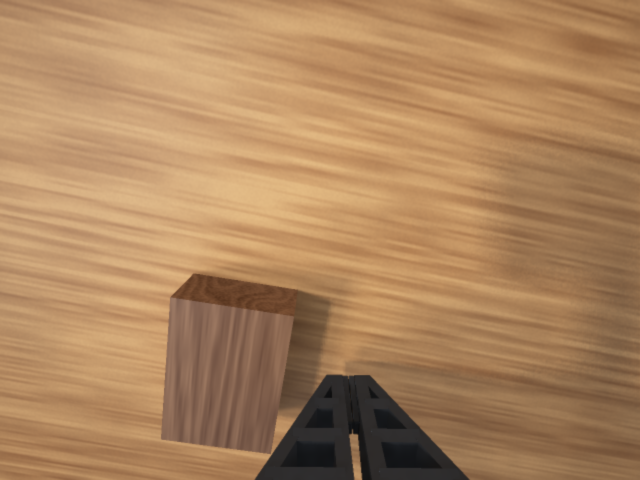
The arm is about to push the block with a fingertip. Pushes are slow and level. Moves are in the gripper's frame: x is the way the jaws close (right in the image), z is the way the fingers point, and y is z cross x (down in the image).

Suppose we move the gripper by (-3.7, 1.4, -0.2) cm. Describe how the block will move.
It slides, and turns clockwise by about 45° (seen from above).

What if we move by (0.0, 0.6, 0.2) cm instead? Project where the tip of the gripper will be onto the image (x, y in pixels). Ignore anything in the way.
(346, 390)

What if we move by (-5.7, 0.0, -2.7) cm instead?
(101, 467)
